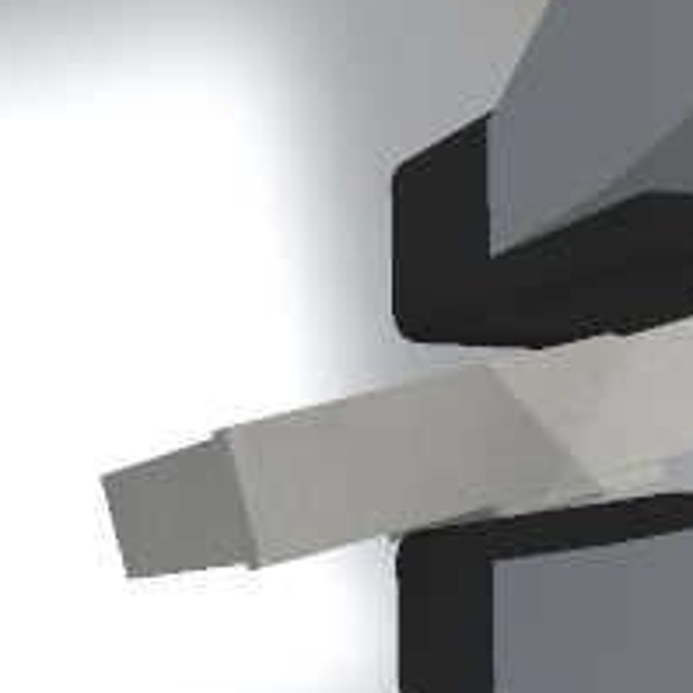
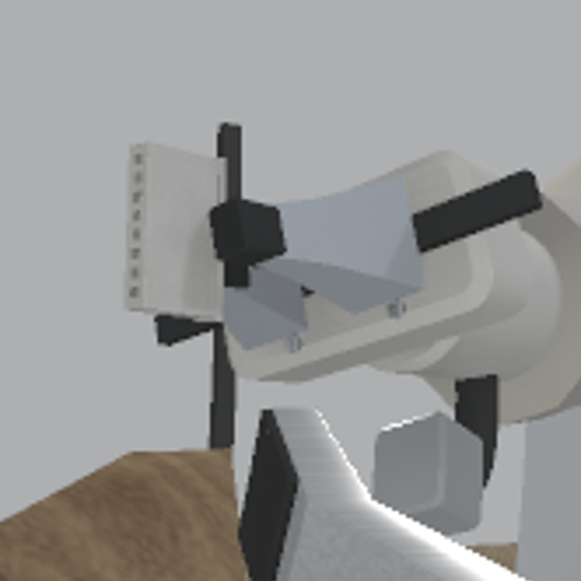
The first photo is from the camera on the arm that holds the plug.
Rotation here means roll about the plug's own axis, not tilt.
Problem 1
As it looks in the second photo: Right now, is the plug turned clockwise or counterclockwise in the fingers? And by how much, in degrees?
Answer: Clockwise, 14°

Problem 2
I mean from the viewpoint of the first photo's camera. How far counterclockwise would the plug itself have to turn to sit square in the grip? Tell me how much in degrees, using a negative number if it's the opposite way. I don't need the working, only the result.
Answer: -14
